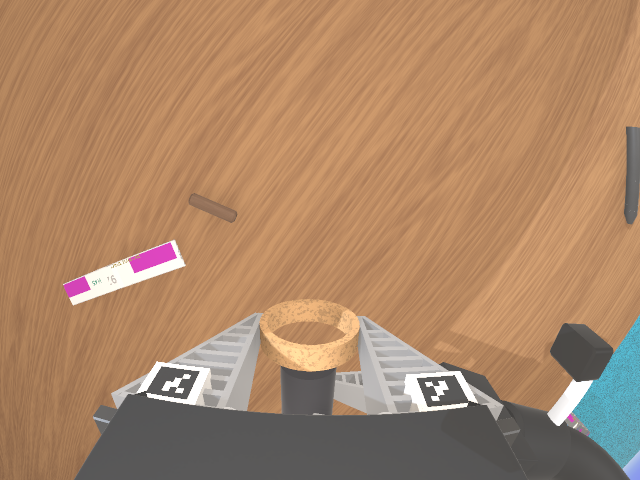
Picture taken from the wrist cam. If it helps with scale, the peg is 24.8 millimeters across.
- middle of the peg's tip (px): [308, 362]
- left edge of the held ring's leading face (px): [261, 339]
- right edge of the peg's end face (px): [336, 362]
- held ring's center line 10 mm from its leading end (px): [309, 321]
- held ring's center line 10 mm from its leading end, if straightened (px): [309, 321]
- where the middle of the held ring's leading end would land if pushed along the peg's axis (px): [308, 362]
